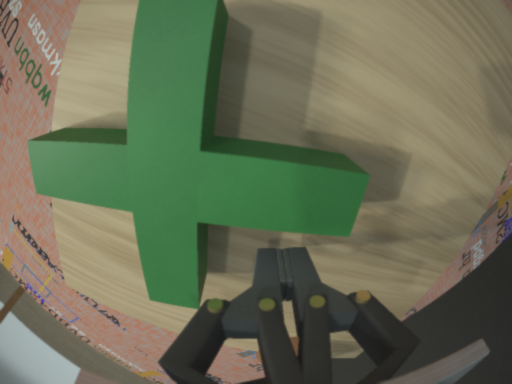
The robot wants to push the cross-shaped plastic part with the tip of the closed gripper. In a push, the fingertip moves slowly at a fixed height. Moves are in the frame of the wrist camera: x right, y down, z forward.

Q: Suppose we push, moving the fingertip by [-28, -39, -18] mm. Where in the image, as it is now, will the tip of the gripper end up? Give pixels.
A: [202, 156]

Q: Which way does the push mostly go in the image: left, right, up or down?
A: up

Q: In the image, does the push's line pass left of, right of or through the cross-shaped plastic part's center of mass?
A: Right of it

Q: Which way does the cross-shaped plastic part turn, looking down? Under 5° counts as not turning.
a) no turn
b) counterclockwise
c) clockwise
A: b

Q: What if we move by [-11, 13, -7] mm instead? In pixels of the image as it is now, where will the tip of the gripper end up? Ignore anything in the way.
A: [253, 295]

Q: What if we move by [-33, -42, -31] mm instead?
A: [176, 140]
